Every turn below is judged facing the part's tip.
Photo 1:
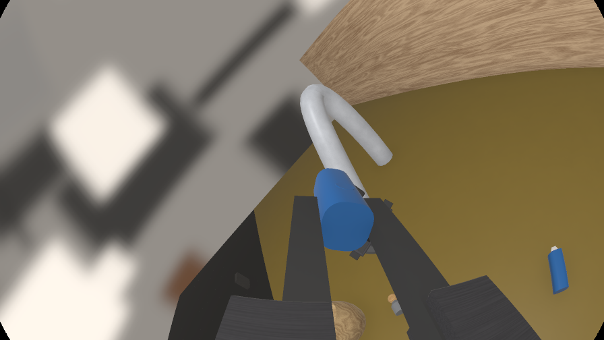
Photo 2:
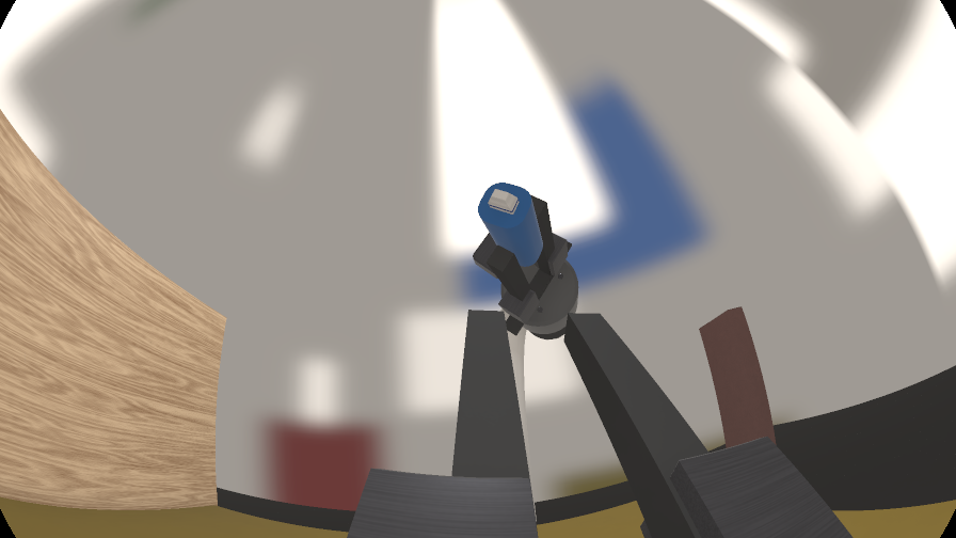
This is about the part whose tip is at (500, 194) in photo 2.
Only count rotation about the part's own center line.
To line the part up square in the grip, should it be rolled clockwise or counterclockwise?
Clockwise

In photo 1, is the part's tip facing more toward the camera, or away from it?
Away
